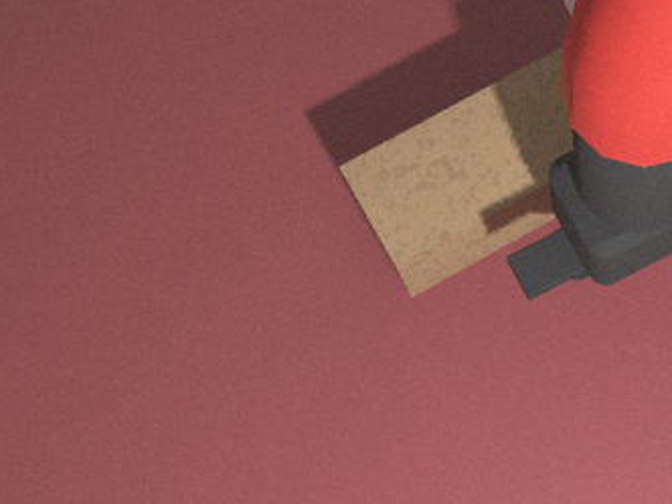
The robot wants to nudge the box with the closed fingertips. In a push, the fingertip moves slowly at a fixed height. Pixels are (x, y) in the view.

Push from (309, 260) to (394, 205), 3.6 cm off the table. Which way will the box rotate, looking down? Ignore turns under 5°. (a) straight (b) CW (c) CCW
a
